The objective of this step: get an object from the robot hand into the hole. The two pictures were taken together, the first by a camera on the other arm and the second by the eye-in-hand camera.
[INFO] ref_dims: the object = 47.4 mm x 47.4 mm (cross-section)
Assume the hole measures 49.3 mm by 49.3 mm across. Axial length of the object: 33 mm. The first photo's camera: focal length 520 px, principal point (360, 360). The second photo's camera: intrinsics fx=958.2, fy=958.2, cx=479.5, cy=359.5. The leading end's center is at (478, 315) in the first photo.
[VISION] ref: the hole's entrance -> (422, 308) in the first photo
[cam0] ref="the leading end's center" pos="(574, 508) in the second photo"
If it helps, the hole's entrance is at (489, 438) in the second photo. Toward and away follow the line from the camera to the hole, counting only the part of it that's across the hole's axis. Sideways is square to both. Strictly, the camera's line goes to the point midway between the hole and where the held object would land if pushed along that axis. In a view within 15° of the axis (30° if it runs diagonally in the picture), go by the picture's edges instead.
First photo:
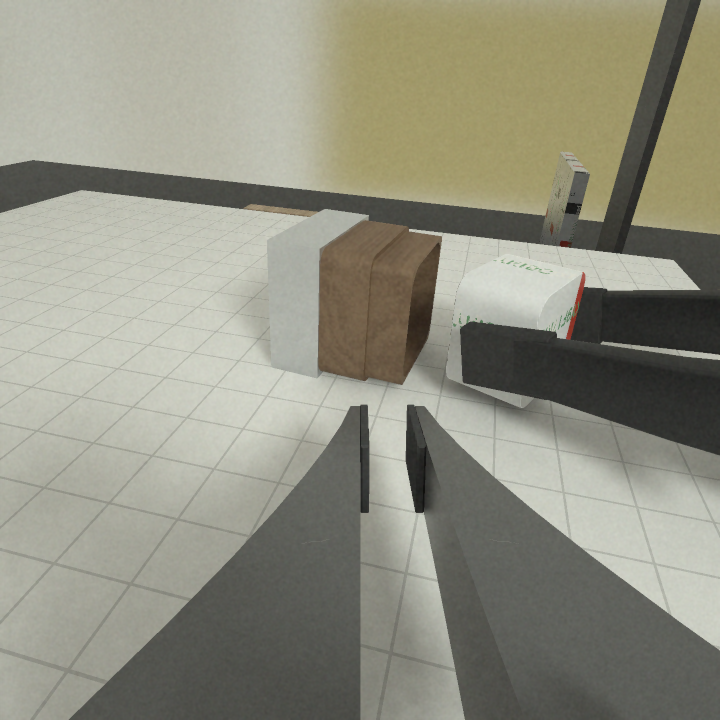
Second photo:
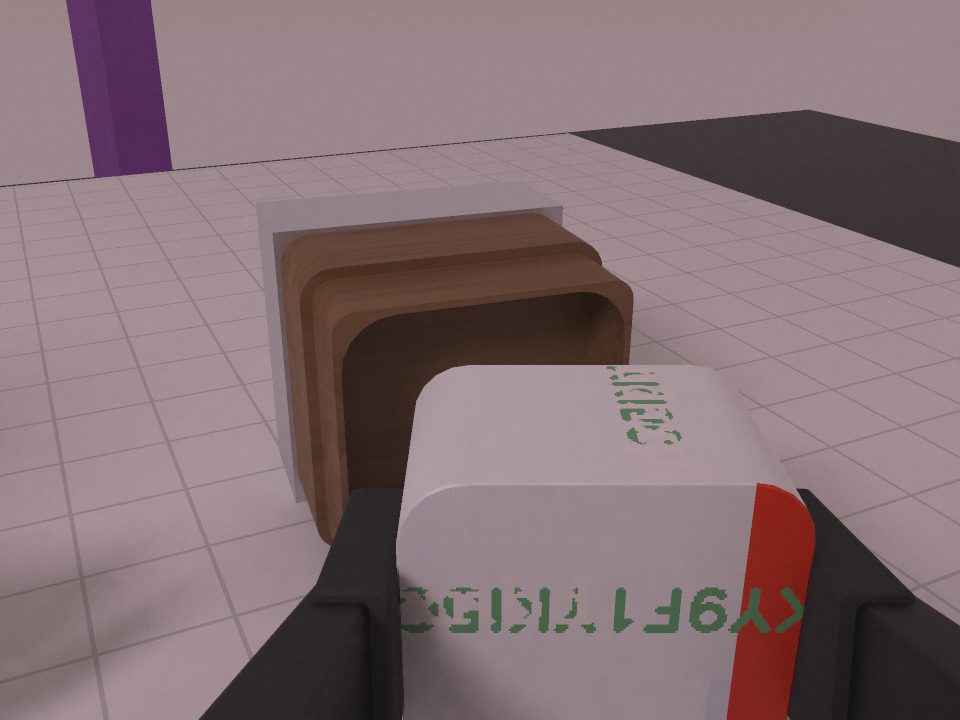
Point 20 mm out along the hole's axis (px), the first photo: (468, 317)
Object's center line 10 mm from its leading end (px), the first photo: (500, 322)
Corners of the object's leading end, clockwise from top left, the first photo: (457, 276), (512, 249), (495, 346), (443, 384)
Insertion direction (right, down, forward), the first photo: [-0.94, -0.21, 0.27]
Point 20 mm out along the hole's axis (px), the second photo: (534, 498)
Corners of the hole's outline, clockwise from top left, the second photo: (338, 321), (628, 285), (610, 532), (354, 586)
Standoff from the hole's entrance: 0.0237 m
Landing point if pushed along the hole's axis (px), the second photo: (516, 437)
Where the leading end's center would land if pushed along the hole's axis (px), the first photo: (424, 305)
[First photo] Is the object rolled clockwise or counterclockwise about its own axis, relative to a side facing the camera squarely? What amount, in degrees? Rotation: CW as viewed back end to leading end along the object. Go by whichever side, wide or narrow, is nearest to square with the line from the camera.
25.2 degrees counterclockwise
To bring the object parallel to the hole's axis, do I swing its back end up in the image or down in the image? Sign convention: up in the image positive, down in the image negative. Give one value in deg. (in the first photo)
6.7
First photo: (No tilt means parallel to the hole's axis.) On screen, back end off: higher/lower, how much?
Lower, 6.7°
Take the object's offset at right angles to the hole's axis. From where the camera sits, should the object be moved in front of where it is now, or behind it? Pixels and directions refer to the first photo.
in front
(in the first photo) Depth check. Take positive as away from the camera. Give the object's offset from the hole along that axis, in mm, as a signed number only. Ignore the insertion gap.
+4.8
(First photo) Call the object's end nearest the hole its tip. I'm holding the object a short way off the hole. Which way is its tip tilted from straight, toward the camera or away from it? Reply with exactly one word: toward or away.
away
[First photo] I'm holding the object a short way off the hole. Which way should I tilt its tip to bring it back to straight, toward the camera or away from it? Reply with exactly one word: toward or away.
toward
